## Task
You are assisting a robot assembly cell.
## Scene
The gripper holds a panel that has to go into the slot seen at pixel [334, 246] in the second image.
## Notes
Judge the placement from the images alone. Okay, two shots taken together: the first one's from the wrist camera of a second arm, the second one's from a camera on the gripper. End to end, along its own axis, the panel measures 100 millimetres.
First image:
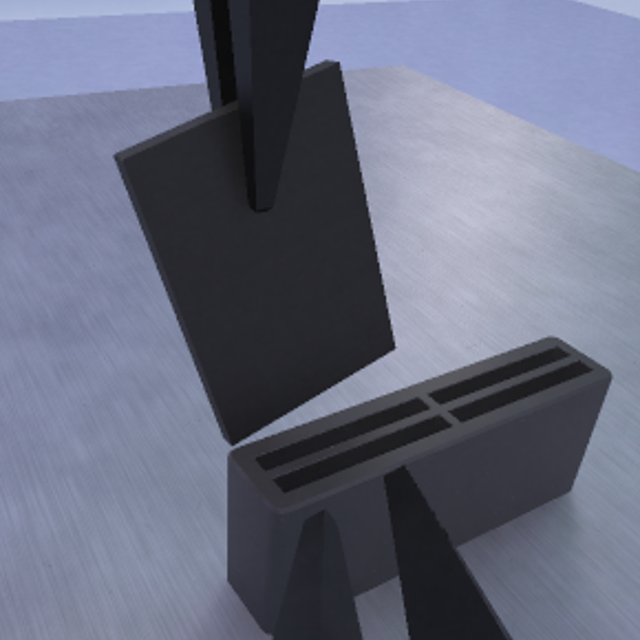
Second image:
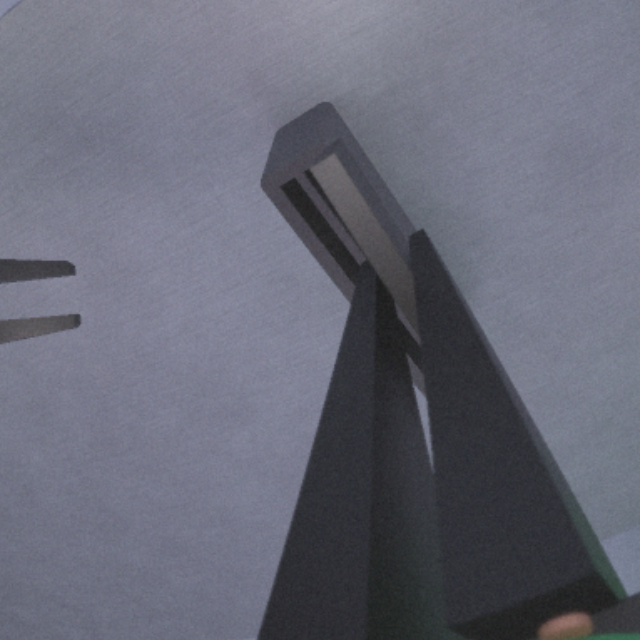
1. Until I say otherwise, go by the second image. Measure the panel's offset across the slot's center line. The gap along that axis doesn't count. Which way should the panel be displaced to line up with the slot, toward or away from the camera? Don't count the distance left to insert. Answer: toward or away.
away
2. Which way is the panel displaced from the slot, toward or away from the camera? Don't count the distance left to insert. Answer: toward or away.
toward
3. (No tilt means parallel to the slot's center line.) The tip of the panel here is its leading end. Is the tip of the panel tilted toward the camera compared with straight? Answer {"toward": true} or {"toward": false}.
{"toward": false}
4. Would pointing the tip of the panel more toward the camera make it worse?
No
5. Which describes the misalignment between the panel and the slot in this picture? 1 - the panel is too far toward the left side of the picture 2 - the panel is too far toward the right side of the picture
2
